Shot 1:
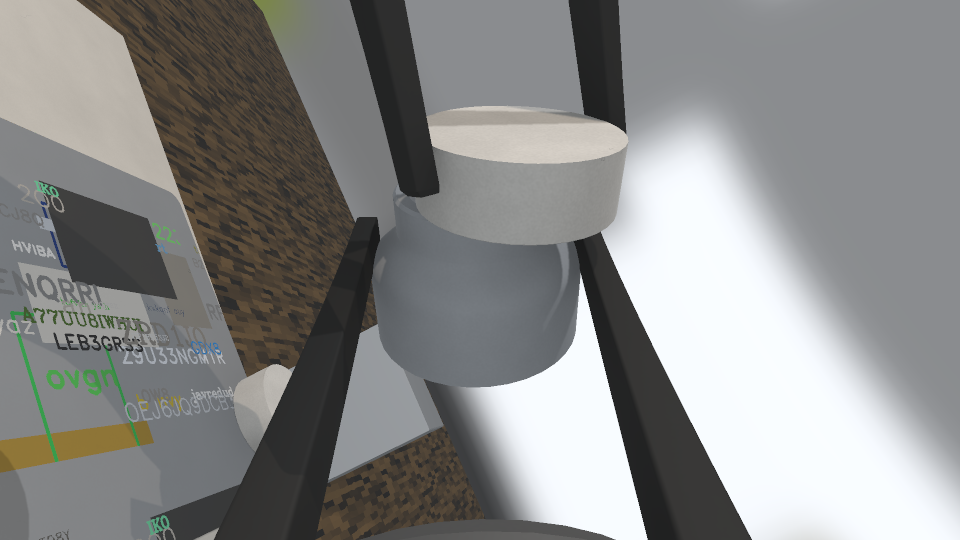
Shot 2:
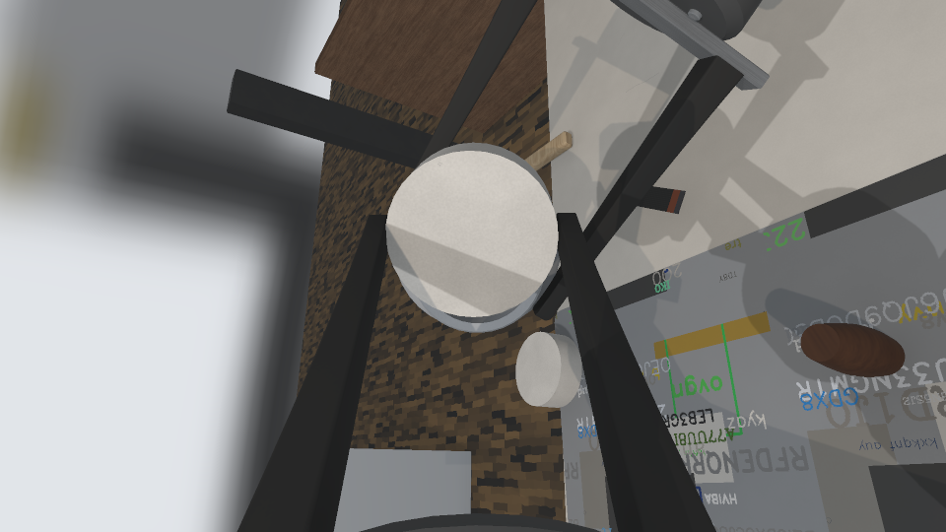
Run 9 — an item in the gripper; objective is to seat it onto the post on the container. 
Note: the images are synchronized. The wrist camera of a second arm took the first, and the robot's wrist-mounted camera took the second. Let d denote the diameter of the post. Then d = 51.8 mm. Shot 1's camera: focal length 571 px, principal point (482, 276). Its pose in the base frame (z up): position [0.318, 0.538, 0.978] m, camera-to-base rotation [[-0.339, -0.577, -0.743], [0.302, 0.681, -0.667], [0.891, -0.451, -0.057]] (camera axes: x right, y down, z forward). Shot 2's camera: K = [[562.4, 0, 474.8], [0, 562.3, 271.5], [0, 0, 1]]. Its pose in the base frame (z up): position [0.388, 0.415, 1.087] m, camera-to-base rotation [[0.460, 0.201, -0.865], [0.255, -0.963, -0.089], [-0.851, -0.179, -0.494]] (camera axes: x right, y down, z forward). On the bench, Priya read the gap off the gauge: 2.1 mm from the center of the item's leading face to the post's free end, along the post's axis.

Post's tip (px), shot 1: (473, 186)
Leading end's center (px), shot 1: (515, 201)
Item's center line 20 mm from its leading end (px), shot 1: (520, 133)
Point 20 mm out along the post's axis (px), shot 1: (472, 124)
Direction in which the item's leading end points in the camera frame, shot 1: [-0.04, 0.87, 0.49]
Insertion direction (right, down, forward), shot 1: [0.02, 0.85, 0.52]
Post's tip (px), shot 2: (477, 273)
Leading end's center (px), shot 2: (474, 222)
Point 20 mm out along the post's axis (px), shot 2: (478, 292)
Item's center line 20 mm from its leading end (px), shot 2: (471, 237)
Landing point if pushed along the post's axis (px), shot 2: (474, 220)
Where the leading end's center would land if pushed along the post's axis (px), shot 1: (515, 208)

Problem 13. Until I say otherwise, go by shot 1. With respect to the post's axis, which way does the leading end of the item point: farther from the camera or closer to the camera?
Closer

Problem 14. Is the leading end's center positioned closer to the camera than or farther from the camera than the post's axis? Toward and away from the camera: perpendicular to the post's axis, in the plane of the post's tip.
Closer

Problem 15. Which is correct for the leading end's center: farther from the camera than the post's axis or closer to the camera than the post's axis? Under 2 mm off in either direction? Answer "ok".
Closer

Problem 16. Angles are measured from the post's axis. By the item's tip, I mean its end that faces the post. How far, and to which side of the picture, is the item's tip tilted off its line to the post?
3° to the left

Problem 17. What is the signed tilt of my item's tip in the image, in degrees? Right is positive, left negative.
-3°
